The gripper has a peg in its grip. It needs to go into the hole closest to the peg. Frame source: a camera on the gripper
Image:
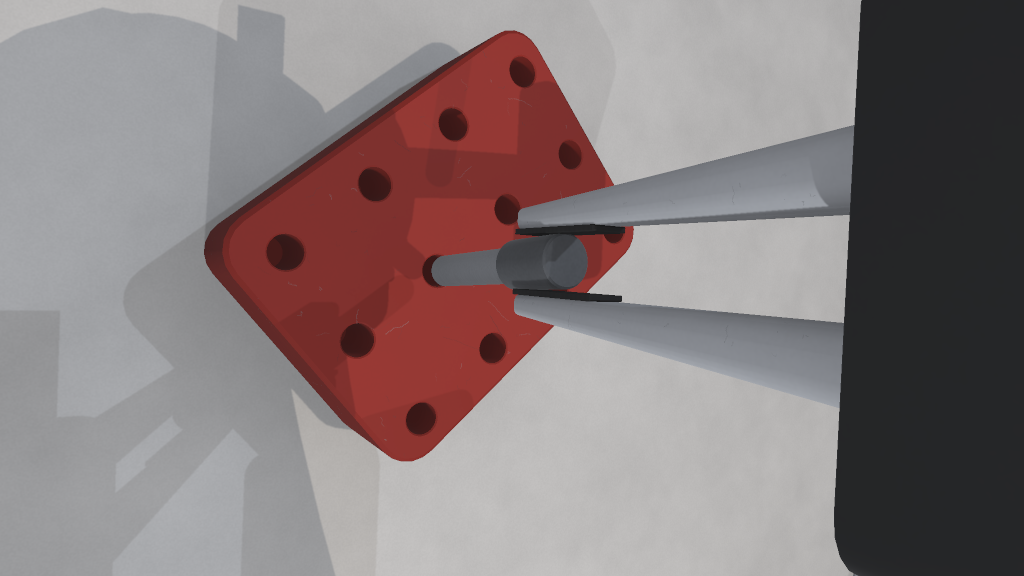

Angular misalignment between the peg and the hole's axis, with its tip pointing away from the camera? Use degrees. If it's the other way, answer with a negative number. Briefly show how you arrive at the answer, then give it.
If it were straight, the peg would be seen about 26° from end-on
It's seen about 26° from end-on
Its back end leans 26 - 26 = 0°
So: 0
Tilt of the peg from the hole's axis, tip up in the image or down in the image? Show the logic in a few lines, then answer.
Tip at (445, 270)
50 mm back along its center line: (538, 263)
If it were straight, that would be at (537, 275)
The difference has a component of 12.2 px up in the image
At about 4.18 px/mm, that's 12.2 / 4.18 = 2.9 mm
Its back end leans asin(2.9 / 50) = 3° that way, so its tip points down in the image
So: down
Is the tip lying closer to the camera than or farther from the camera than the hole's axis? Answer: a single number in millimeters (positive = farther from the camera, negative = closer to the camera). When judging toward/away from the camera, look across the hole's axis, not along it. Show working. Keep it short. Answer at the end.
Tip at (445, 270), hole at (437, 270)
Gap along the axis ≈ 16.6 mm
Pushed straight in, it lands at (423, 269)
Its miss has a component of 14.8 px closer to the camera
Scale that way ≈ 2.77 px/mm
Offset = 14.8 / 2.77 = 5.3 mm
So: -5.3
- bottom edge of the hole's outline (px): (437, 286)
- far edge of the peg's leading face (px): (459, 271)
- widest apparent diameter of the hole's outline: 32 px
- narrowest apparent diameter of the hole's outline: 29 px
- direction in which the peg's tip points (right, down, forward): [-0.52, 0.02, 0.85]
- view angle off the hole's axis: 25°
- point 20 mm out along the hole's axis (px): (466, 272)
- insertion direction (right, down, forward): [-0.52, -0.04, 0.85]
